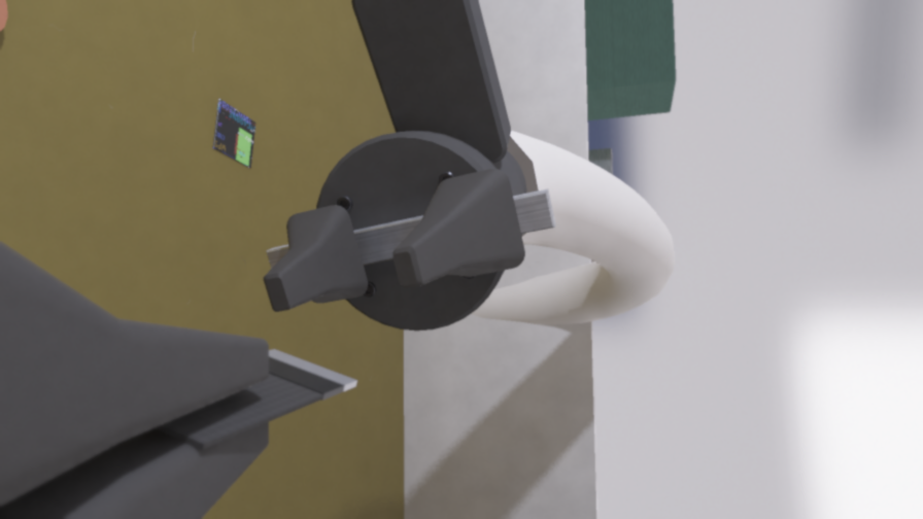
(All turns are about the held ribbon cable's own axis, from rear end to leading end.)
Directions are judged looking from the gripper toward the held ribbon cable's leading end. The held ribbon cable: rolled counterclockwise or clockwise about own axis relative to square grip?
Clockwise
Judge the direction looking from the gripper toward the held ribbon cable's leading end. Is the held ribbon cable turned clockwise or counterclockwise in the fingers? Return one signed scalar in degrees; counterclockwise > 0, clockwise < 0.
-15.8
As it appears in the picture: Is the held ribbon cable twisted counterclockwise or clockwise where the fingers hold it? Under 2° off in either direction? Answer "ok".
Clockwise
